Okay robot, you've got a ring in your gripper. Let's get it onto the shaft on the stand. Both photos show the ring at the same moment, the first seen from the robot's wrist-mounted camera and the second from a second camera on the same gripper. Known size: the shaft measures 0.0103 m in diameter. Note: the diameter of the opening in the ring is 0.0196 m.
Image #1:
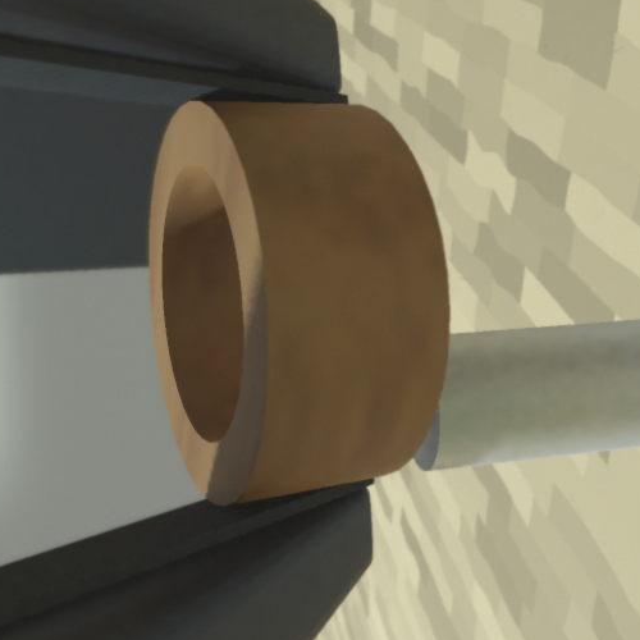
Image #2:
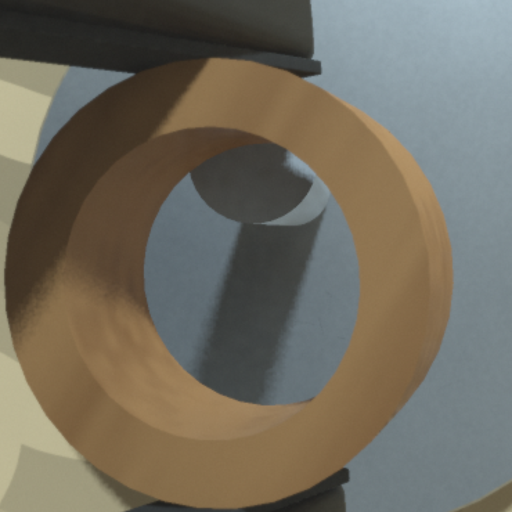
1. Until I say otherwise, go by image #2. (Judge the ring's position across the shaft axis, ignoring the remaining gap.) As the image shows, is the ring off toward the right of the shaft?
Yes

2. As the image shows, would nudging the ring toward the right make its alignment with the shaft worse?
Yes

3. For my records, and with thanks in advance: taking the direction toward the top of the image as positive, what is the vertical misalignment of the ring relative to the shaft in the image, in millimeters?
-9 mm

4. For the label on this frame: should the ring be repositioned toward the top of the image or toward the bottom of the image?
Top

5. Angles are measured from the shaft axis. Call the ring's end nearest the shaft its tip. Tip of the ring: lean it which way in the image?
Left
